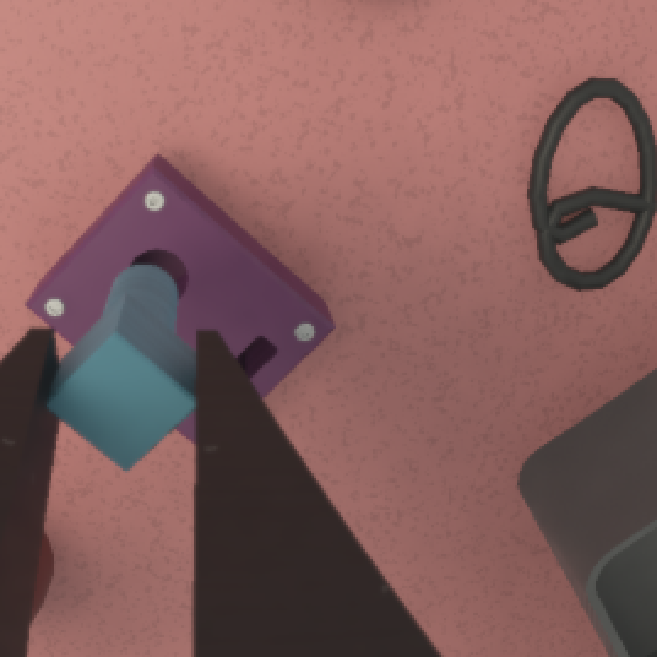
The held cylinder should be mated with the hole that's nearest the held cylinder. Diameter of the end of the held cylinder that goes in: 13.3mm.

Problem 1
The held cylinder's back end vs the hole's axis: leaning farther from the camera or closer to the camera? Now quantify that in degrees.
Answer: 0.0°
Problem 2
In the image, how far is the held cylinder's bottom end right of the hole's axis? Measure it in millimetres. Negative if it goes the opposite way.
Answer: -2
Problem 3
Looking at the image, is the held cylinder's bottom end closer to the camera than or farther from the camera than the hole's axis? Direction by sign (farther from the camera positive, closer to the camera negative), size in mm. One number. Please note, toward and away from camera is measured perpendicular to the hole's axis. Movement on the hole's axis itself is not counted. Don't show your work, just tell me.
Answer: -5
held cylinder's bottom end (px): [144, 296]
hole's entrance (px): [157, 278]
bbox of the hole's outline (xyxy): [127, 249, 188, 306]
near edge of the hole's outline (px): [163, 249]
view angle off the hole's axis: 18.1°
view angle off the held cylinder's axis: 19.5°
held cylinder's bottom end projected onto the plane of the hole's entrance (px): [153, 255]
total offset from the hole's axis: 6 mm
